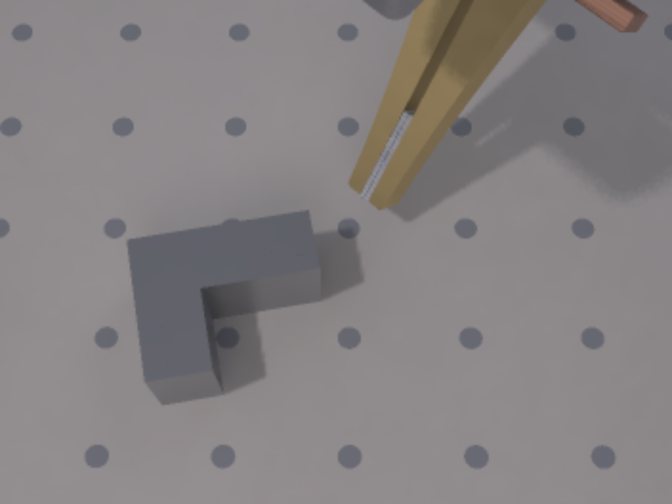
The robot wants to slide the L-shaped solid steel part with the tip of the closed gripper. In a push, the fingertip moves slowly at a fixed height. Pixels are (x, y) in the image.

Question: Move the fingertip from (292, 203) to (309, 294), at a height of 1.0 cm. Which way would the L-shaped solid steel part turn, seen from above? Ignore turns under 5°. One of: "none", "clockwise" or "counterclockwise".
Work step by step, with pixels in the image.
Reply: In the image, it goes mostly down.
The center of mass is at (213, 295). Projected to the push's height, it's at (215, 301).
The push's line passes right of the center of mass.
Pushing down, right of the center of mass, turns it clockwise.
Answer: clockwise
